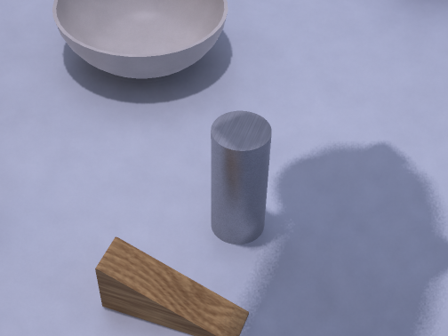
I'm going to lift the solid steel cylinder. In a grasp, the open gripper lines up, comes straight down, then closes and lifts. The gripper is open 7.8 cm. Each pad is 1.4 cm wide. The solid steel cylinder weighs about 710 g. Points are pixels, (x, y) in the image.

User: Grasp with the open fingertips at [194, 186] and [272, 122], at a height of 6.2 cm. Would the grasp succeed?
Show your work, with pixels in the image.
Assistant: Way in: clear.
The fingers overlap it by 2.3 cm from their tips.
Width at the pads: 3.6 cm
Once gripped, the pads press on it head-on.
Weight: about 710 g
Center of mass: [239, 180], 0.6 cm horizontally from the middle of where it's gripped
The pads can hold that.
Answer: Yes
